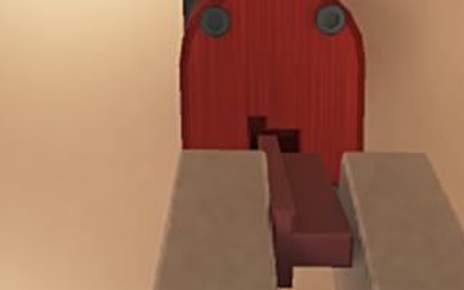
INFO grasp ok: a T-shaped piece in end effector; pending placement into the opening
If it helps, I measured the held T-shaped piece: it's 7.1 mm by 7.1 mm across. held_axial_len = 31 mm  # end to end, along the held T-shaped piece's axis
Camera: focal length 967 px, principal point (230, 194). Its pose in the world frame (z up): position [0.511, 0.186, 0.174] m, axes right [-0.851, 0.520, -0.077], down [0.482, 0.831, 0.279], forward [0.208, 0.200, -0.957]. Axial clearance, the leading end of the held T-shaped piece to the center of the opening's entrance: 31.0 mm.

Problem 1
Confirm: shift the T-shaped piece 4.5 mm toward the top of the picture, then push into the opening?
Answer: No. That move goes the wrong way. Turn the T-shaped piece 2.0° anticlockwise, as seen from its tail end. Shift the T-shaped piece 4.5 mm toward the bottom of the picture. Then guide it straight in.
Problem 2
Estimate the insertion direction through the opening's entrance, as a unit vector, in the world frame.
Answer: [0.08, -0.05, -1.00]
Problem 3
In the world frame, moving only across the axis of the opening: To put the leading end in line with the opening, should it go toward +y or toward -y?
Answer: +y
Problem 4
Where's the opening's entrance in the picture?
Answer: (274, 142)
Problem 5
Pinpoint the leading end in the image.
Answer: (288, 164)
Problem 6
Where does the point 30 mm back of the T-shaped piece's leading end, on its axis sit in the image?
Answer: (311, 248)
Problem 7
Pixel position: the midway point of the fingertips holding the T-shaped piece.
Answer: (299, 212)
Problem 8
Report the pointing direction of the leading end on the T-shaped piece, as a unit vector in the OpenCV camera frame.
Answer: [-0.01, -0.27, 0.96]
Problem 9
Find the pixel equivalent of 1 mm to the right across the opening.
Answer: 6.7
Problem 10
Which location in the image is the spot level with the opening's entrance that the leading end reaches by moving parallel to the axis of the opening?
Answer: (273, 112)
